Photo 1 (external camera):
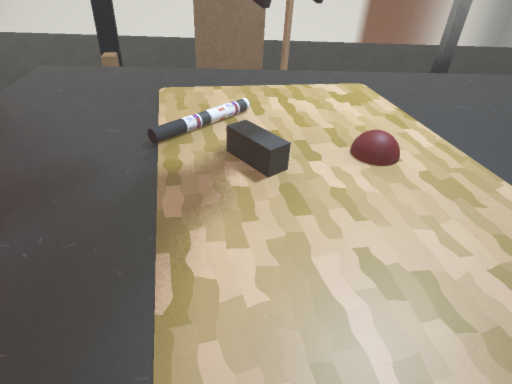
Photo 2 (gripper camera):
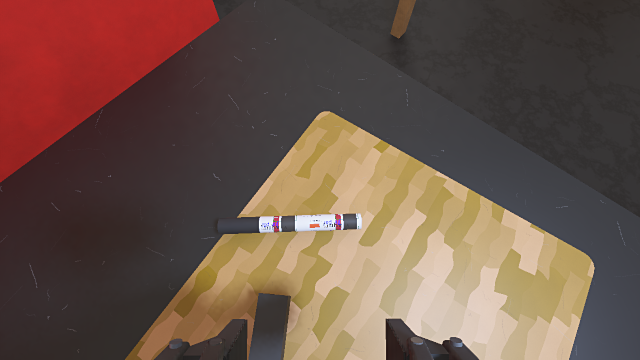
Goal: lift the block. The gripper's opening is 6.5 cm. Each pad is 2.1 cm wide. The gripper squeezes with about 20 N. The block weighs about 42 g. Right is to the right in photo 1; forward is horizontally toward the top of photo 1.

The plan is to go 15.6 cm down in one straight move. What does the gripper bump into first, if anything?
The block
